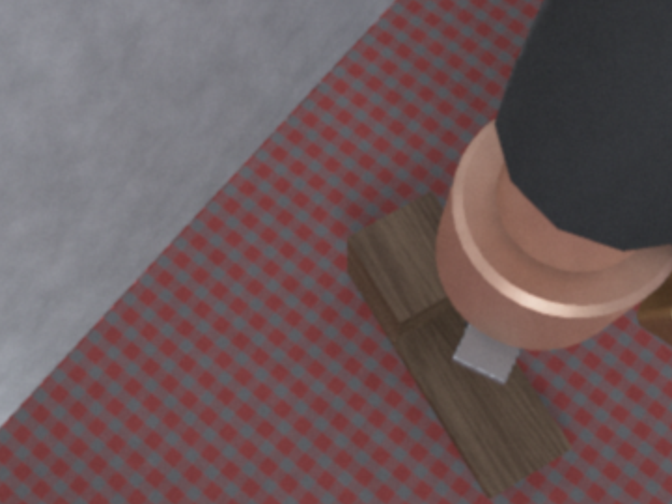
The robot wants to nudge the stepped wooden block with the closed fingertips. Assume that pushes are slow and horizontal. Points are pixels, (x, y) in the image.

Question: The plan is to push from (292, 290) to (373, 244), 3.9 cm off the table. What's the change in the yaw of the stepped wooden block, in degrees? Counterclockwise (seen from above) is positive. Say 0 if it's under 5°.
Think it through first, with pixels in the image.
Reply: In the image, it goes mostly right.
The center of mass is at (433, 312). Projected to the push's height, it's at (437, 301).
The push's line passes above the center of mass.
Pushing right, above the center of mass, turns it clockwise.
Answer: -16
